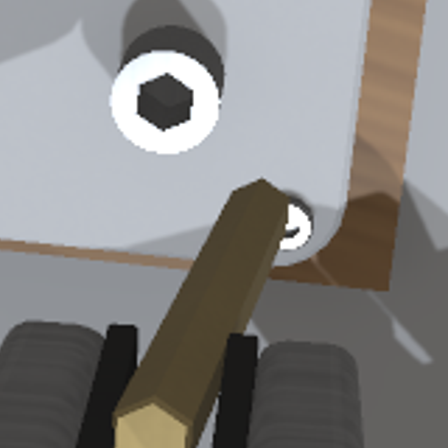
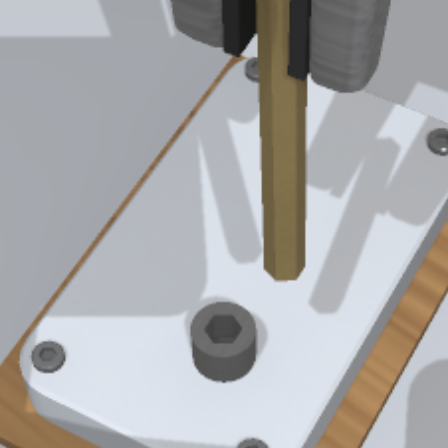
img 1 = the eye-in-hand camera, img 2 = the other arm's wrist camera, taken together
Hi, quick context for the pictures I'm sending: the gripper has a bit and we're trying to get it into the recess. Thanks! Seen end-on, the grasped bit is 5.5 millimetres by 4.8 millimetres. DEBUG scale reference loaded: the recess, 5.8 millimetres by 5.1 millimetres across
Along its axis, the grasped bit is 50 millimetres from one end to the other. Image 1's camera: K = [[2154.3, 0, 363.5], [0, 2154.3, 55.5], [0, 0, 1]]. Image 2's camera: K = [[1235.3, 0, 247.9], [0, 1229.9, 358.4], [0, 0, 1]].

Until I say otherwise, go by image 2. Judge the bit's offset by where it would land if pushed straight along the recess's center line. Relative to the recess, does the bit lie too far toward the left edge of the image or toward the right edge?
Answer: It lies too far toward the right edge.
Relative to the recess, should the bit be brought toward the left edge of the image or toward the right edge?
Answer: It should be brought toward the left edge.
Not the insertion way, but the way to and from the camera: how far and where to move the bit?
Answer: 5 mm farther from the camera
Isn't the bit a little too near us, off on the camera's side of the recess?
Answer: Yes
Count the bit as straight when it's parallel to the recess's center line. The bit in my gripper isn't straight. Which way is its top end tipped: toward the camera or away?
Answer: Away from the camera.
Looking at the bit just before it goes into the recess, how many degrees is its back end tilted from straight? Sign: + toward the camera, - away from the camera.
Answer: -8°
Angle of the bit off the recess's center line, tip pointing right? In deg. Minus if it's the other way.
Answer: 1
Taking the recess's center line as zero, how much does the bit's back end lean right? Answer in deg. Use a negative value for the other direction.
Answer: -1
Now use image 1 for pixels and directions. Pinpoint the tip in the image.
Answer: x=260, y=208
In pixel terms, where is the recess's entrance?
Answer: x=165, y=102
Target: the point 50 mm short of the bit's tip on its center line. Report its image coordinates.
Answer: x=151, y=438
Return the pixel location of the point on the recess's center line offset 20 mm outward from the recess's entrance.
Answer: x=142, y=185
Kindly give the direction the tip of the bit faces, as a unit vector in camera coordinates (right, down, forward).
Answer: [0.08, -0.20, 0.98]
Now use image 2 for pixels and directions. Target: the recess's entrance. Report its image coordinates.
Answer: x=223, y=329
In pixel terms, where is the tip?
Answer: x=284, y=269
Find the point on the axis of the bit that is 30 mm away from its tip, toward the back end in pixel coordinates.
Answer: x=282, y=89
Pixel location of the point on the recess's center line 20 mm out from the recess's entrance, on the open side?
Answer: x=219, y=251
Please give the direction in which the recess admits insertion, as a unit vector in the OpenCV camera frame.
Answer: [0.01, 0.51, 0.86]
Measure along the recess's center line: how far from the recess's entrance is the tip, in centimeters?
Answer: 2.2 cm
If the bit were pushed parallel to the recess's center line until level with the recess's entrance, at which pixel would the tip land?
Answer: x=281, y=355
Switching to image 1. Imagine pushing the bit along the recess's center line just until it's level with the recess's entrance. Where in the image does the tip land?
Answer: x=272, y=114
